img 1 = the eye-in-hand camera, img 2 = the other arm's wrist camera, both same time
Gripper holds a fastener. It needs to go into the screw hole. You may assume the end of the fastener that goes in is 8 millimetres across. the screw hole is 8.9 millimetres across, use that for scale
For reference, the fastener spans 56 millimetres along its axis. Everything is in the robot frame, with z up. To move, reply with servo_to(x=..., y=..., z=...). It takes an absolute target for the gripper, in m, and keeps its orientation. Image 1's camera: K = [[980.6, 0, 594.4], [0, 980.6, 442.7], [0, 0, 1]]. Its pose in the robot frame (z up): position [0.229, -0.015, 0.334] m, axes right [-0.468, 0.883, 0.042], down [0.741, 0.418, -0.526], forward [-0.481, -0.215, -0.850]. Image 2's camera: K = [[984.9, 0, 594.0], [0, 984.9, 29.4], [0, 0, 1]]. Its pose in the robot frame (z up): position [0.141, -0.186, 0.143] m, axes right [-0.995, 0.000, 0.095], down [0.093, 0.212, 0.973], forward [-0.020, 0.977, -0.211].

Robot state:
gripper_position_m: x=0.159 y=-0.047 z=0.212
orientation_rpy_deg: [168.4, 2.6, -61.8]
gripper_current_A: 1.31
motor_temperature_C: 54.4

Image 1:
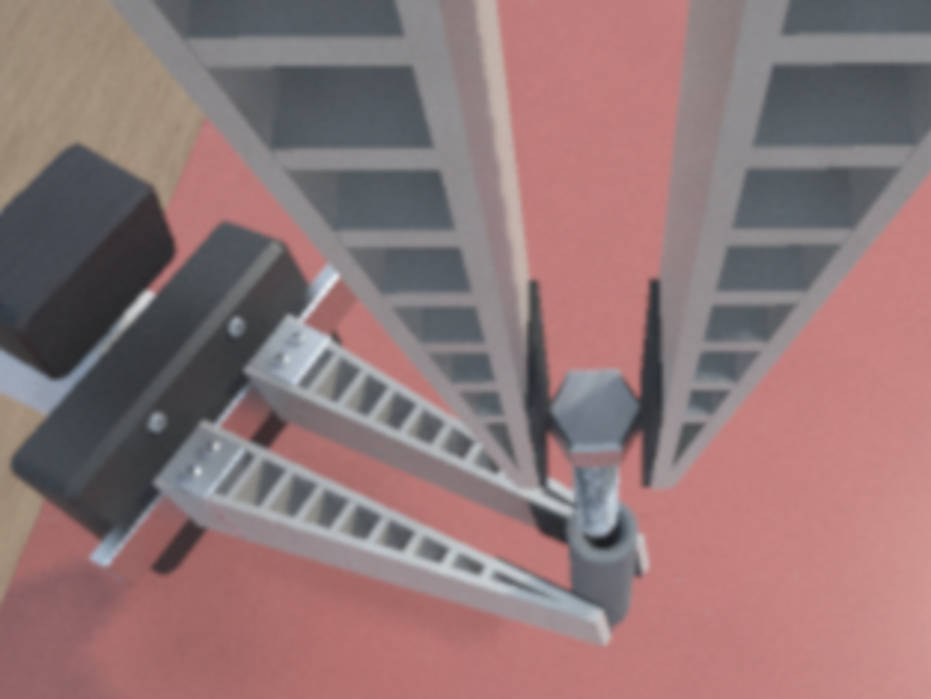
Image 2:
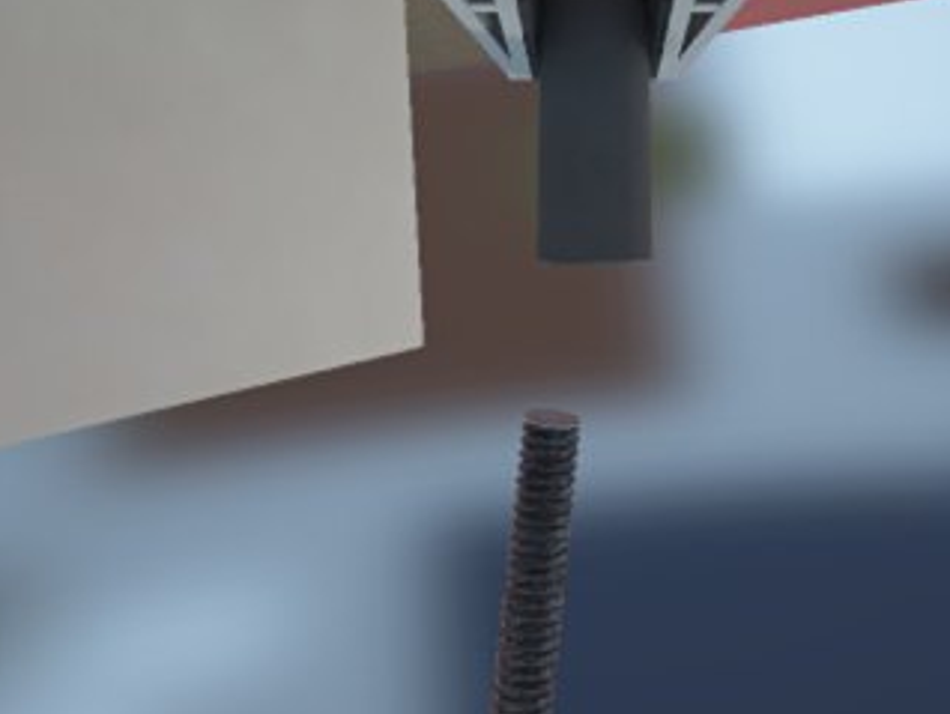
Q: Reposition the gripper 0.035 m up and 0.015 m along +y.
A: servo_to(x=0.159, y=-0.032, z=0.247)
